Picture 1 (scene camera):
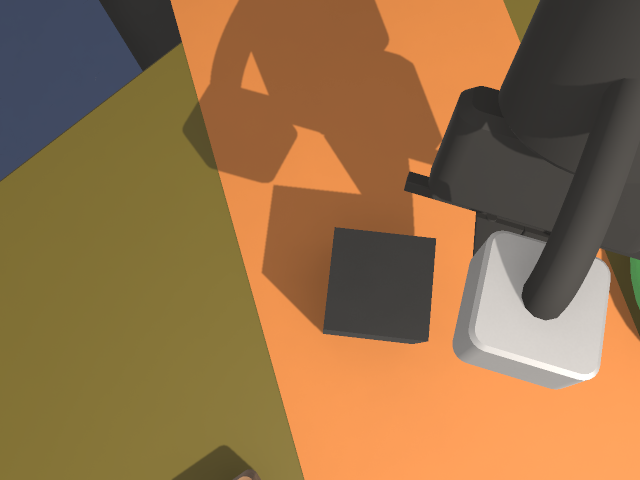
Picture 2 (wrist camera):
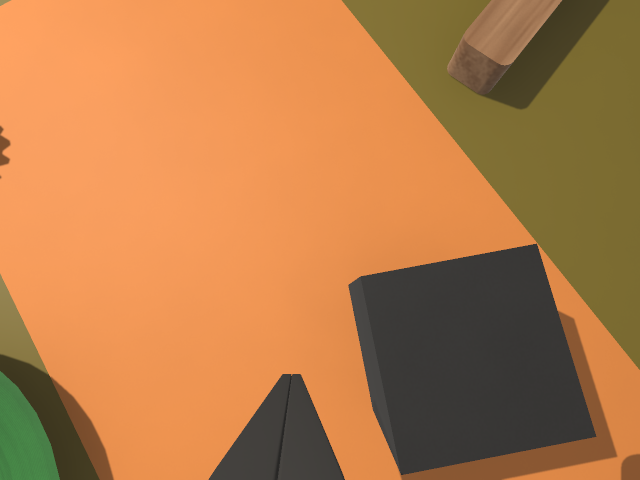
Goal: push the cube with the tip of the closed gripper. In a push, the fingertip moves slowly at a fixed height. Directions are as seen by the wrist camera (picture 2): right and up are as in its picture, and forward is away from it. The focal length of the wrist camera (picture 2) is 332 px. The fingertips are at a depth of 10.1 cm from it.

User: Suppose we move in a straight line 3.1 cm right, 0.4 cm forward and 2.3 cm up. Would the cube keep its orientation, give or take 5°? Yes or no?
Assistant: No
